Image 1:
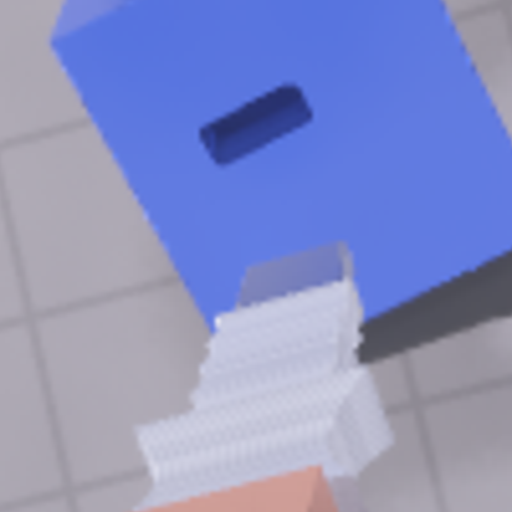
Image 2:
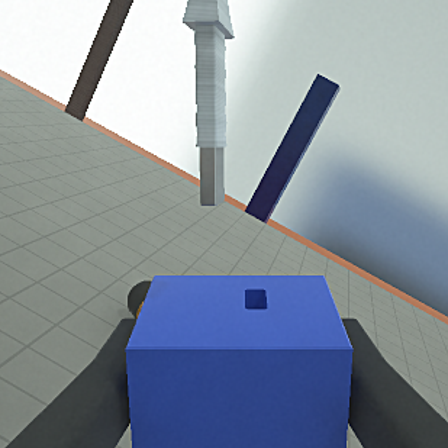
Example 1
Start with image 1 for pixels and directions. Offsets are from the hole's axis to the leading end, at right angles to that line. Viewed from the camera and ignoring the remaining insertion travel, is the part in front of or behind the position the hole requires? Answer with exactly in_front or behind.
behind

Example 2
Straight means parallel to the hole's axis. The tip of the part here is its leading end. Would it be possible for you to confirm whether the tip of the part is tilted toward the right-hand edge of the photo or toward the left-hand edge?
It is tilted toward the right-hand edge.

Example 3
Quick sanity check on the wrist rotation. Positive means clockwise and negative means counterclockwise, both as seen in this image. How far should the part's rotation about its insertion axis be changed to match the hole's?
-8°

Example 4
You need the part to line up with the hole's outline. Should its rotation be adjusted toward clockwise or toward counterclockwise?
It should be adjusted toward counterclockwise.

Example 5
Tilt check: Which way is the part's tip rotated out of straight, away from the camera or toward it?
The tip is rotated 3° toward the camera.

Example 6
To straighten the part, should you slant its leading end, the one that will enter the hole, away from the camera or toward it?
away

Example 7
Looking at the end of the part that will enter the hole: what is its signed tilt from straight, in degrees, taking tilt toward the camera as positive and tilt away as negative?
3°

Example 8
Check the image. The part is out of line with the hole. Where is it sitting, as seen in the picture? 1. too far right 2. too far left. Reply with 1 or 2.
1
